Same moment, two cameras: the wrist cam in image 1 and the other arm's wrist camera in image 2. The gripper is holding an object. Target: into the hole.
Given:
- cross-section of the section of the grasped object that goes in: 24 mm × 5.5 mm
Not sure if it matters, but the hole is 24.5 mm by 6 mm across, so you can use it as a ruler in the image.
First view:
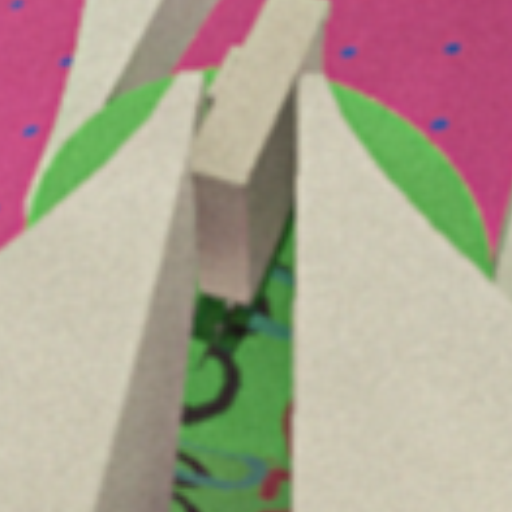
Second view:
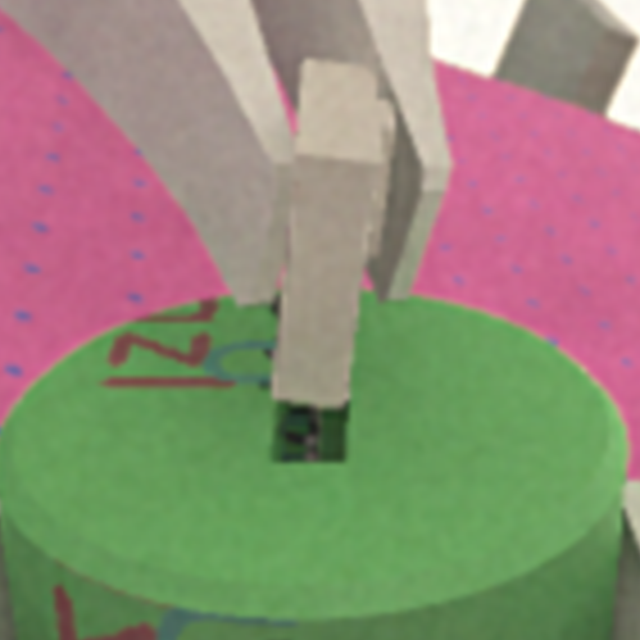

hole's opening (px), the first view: x=251, y=252
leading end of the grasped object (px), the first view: x=264, y=207
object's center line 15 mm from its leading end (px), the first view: x=261, y=109
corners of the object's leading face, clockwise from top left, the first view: x=276, y=121, x=323, y=132, x=250, y=306, x=197, y=291
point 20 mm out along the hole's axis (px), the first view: x=274, y=128
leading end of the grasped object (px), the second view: x=310, y=337
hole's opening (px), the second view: x=314, y=387
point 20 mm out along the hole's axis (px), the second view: x=308, y=160
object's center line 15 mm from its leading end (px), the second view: x=332, y=160
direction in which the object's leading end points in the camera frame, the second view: [-0.13, 0.89, 0.44]
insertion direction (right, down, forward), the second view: [0.00, 0.88, 0.48]
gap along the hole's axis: 5.6 mm
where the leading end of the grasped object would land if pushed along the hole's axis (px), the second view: x=312, y=398
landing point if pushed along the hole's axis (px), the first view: x=258, y=239

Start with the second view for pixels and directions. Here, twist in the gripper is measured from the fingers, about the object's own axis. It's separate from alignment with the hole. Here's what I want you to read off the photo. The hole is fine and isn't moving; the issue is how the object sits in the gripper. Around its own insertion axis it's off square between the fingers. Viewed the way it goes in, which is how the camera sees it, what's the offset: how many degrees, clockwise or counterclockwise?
18 degrees clockwise

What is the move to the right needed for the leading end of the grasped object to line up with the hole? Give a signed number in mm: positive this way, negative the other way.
+0.2

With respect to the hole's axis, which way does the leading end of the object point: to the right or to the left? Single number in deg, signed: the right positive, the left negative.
-8

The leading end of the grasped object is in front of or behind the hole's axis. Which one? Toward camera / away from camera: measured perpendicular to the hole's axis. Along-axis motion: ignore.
in front

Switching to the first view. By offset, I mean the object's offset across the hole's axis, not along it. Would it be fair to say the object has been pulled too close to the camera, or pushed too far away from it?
pushed

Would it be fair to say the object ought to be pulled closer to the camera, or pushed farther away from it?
pulled
